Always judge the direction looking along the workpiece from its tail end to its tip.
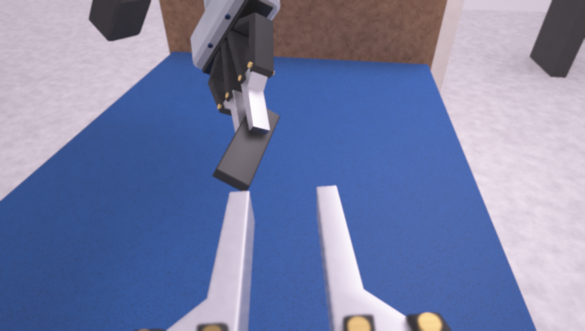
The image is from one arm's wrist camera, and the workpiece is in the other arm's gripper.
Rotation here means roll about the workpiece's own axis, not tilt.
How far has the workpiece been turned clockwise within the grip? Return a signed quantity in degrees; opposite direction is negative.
9
